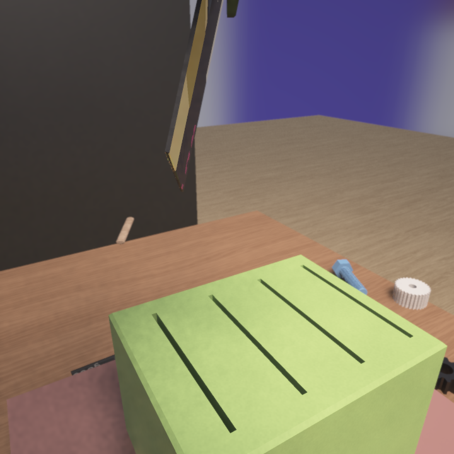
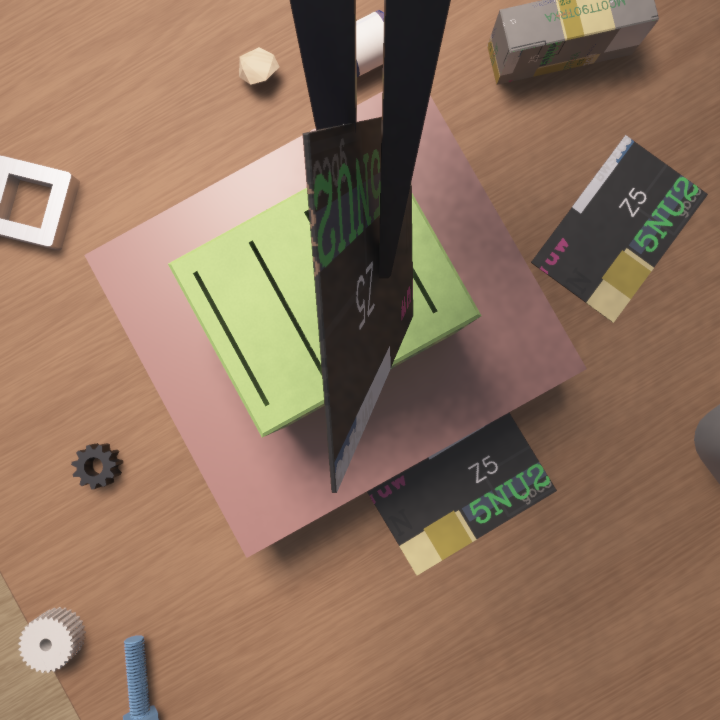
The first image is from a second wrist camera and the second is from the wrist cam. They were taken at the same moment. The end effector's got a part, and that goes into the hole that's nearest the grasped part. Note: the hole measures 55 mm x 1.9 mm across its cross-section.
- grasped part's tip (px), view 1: [176, 177]
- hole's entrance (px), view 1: [186, 361]
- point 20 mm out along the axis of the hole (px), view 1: [183, 306]
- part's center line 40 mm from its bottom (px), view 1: [207, 29]
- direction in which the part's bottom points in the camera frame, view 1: [-0.20, 0.98, -0.04]
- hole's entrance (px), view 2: [398, 246]
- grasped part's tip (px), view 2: [410, 220]
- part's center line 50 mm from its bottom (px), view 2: [372, 269]
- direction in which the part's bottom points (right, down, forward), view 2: [0.22, -0.40, 0.89]
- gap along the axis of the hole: 55.6 mm
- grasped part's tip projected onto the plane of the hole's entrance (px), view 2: [399, 263]
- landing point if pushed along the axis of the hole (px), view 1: [186, 346]
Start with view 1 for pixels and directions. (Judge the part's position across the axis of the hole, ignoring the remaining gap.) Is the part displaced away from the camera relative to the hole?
Yes
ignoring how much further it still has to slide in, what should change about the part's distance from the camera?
make it closer
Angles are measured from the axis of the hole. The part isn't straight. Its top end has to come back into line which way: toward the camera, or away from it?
toward
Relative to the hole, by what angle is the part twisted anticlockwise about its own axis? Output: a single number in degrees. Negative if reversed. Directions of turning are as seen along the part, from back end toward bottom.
-29
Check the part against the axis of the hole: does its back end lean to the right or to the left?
right
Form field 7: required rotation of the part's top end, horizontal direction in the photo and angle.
Left, 15°
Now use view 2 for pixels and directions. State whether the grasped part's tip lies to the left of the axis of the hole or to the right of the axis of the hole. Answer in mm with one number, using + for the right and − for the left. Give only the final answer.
0.5
